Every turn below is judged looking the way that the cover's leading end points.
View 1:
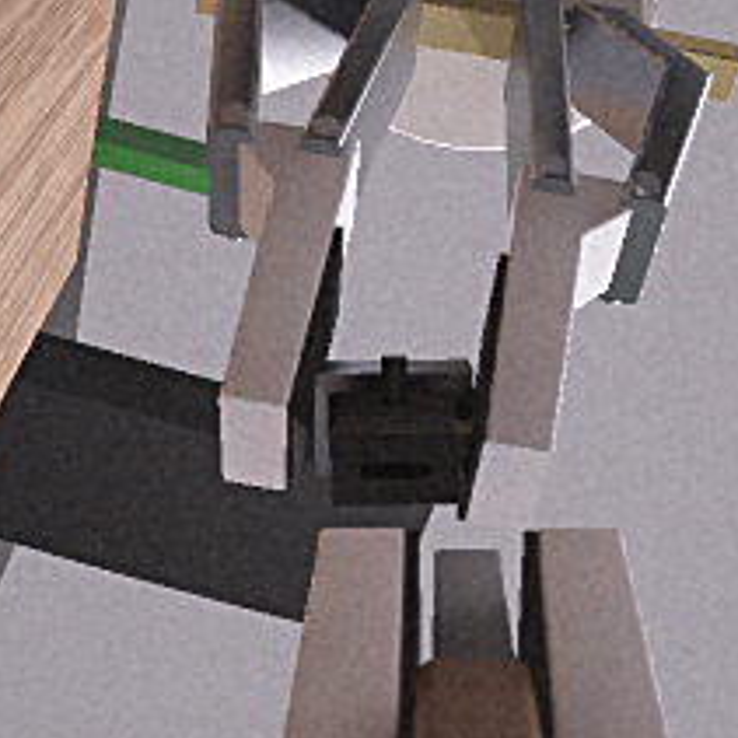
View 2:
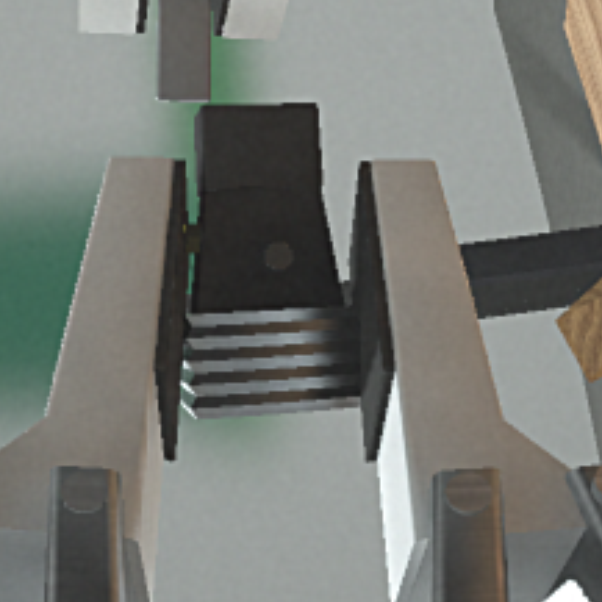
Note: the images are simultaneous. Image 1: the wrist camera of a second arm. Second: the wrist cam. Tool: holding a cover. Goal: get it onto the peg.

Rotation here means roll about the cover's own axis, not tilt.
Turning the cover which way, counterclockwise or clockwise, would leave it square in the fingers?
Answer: counterclockwise

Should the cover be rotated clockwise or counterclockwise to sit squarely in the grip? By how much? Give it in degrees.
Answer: counterclockwise, 10°
